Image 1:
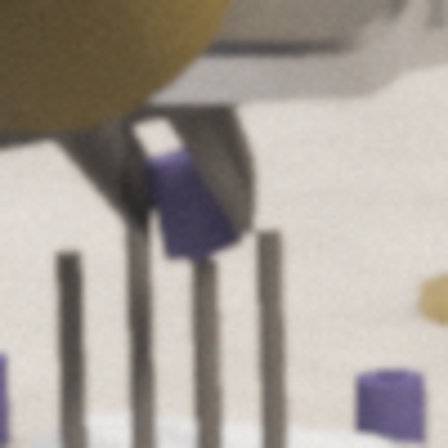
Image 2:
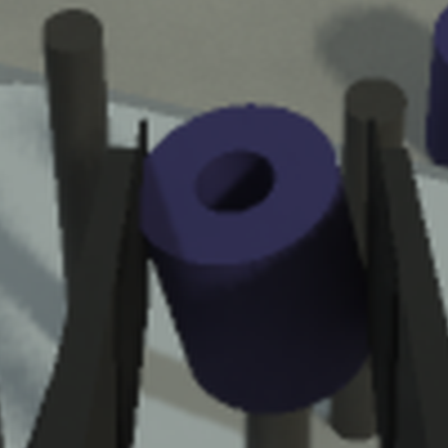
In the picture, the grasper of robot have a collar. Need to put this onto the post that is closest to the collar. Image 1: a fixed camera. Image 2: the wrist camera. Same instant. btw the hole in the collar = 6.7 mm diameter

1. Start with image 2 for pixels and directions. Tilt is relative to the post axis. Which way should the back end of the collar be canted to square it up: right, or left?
It should be canted right.
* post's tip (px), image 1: (204, 261)
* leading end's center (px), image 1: (204, 250)
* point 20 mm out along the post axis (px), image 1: (201, 164)
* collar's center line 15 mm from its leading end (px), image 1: (188, 179)
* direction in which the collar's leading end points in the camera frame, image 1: [0.22, 0.98, -0.03]
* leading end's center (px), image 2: (280, 334)
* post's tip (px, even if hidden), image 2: (279, 349)
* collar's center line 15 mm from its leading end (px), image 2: (248, 226)
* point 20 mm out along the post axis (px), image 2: (282, 200)
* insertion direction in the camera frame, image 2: [-0.01, 0.72, 0.69]
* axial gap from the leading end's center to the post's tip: 2.2 mm
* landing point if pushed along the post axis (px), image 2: (280, 349)
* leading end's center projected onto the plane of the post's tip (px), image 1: (204, 261)
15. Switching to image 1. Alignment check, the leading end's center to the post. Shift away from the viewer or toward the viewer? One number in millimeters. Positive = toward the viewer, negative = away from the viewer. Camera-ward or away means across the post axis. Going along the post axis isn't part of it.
0.0
